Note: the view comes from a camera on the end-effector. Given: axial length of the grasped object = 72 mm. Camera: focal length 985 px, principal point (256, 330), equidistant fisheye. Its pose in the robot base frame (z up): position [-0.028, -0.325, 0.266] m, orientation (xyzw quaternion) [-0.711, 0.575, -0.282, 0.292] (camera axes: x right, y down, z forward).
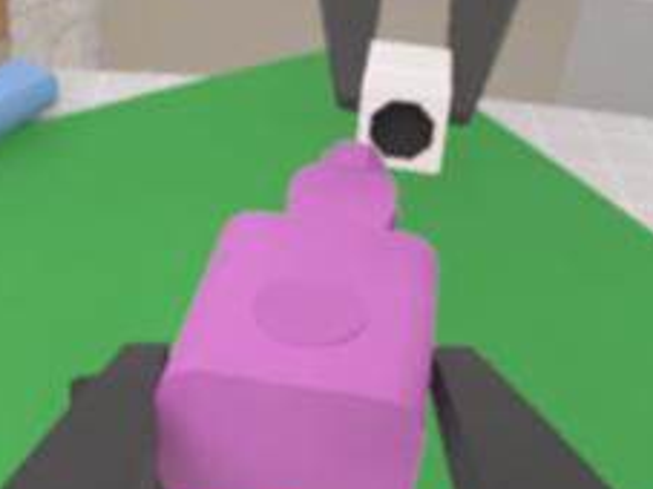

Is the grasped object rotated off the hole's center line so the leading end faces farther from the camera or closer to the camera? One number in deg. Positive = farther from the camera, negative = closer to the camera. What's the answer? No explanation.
0
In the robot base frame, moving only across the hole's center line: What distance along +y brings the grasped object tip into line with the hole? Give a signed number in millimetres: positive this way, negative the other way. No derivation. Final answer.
-7.0
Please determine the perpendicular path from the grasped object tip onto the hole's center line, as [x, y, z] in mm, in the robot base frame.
[0.6, -7.0, 8.5]
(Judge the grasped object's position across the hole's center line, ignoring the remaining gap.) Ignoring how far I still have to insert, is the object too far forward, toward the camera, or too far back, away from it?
It's too far back.
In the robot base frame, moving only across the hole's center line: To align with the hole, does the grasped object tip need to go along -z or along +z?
+z
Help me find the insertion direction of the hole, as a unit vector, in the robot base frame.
[1.00, 0.00, -0.07]
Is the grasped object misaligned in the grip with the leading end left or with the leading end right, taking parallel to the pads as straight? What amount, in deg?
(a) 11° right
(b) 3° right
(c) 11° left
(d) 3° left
a
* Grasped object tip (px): (354, 168)
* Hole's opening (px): (401, 130)
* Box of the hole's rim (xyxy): [367, 99, 435, 160]
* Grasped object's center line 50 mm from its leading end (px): (312, 343)
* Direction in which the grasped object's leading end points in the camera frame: [0.19, -0.60, 0.78]
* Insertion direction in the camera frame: [0.18, -0.60, 0.78]
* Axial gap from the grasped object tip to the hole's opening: 0.6 mm
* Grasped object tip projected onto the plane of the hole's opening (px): (354, 167)
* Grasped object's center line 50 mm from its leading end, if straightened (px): (318, 344)
